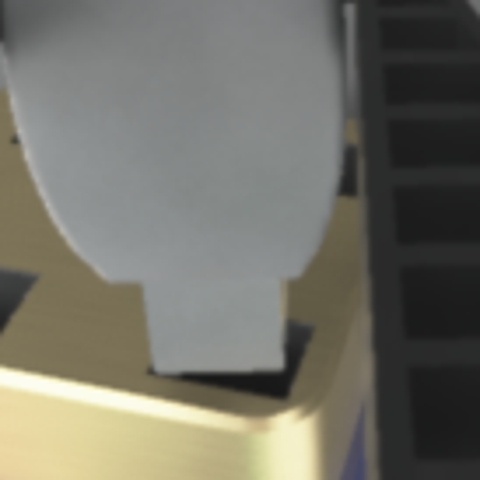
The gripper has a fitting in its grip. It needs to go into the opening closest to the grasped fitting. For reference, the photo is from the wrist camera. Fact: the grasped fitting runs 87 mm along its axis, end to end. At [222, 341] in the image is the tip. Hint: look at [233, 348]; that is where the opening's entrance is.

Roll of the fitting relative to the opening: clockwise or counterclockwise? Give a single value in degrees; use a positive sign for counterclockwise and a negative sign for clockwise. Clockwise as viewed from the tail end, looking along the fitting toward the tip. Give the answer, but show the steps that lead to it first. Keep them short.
Across its tip, its midline runs from [162, 342] to [282, 339]
Matched to the opening, that would run from [166, 330] to [279, 351]
So it's rolled about 15° counterclockwise
=> 15
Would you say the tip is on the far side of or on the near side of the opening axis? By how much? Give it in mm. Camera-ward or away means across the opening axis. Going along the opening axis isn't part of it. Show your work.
Tip at [222, 341], opening at [233, 348]
Gap along the axis ≈ 4.4 mm
Pushed straight in, it lands at [224, 361]
Its miss has a component of 12.3 px to the near side
Scale that way ≈ 5.17 px/mm
Offset = 12.3 / 5.17 = 2.4 mm
=> near side, 2.4 mm
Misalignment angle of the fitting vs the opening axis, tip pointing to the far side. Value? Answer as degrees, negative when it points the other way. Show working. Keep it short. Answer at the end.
If it were straight, the fitting would be seen about 43° from end-on
It's seen about 43° from end-on
Its tail end leans 43 - 43 = 0°
=> 0
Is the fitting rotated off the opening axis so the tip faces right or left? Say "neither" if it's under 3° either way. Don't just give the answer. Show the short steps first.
Tip at [222, 341]
50 mm back along its center line: [197, 53]
If it were straight, that would be at [199, 53]
The difference has a component of 1.6 px left
At about 8.27 px/mm, that's 1.6 / 8.27 = 0.2 mm
Its tail end leans asin(0.2 / 50) = 0° that way
=> neither
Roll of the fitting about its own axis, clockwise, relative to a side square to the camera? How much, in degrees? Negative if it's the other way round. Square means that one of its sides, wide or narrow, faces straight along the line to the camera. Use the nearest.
8
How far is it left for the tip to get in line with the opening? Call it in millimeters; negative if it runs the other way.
-1.5
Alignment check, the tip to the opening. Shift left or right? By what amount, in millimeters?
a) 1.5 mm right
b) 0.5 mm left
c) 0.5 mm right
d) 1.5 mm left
a
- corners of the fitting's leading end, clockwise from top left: [167, 313], [283, 311], [280, 369], [157, 372]
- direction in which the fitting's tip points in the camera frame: [-0.01, 0.85, 0.52]
